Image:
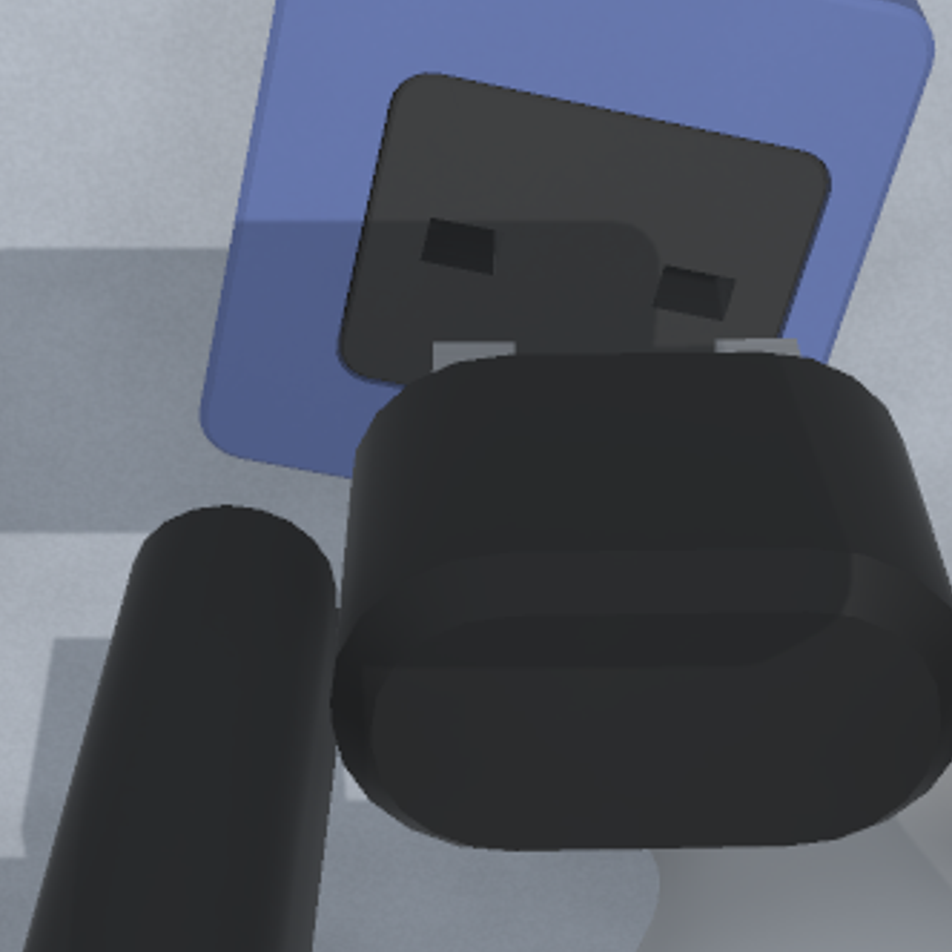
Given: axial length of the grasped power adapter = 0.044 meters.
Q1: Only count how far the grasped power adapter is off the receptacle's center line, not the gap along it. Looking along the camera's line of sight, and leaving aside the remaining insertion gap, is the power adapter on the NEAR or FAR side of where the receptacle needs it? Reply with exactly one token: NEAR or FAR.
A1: NEAR
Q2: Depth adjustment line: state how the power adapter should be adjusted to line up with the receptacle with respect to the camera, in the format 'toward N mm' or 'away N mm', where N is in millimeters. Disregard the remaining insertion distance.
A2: away 7.1 mm
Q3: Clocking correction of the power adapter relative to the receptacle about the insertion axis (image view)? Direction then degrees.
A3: CW 13 deg
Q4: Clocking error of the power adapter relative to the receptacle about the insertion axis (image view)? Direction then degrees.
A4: CCW 13 deg
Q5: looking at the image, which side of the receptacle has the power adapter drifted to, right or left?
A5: right
